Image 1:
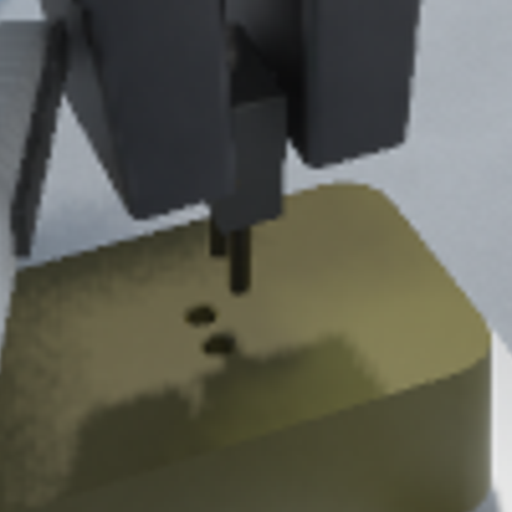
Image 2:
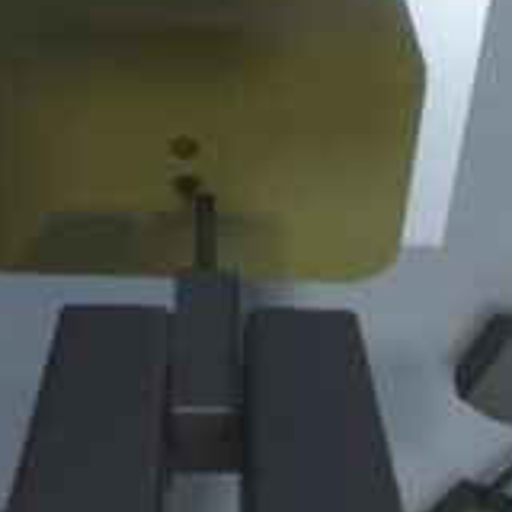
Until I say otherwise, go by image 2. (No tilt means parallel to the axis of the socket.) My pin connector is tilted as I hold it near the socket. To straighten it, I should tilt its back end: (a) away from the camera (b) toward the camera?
b
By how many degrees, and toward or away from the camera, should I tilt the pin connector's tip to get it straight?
10 degrees, away from the camera.
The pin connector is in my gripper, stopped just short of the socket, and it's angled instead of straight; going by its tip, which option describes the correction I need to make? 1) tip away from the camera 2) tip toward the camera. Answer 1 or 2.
1
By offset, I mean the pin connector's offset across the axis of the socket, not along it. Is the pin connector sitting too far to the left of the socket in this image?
No
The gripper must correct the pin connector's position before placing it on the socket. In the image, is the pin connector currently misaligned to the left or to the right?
To the right
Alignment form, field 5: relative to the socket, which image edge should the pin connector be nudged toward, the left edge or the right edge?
Left edge
